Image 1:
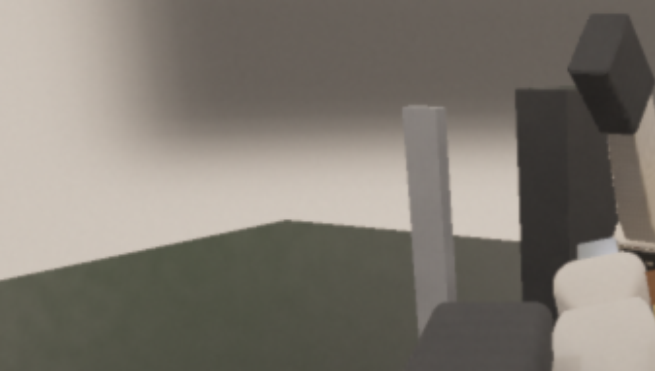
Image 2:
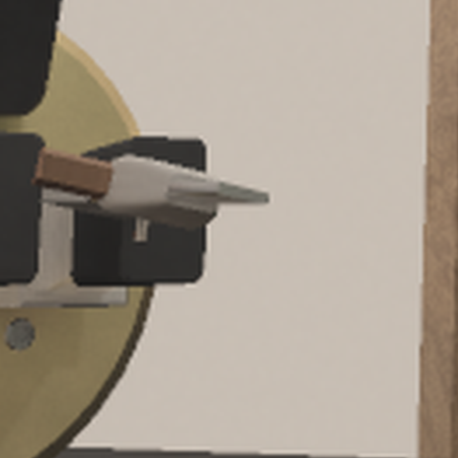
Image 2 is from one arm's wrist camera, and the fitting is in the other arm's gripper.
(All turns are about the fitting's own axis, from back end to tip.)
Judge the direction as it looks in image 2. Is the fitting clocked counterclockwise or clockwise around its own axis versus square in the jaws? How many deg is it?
Clockwise, 11°
